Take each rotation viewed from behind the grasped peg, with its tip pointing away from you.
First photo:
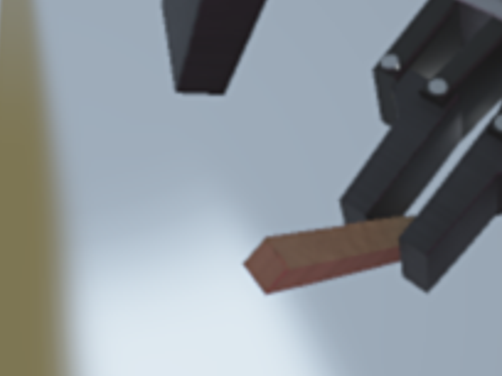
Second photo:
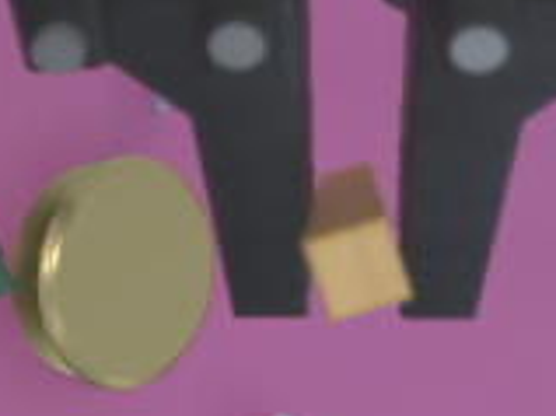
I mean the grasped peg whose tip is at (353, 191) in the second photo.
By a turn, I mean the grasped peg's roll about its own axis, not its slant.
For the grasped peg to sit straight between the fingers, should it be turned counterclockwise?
No
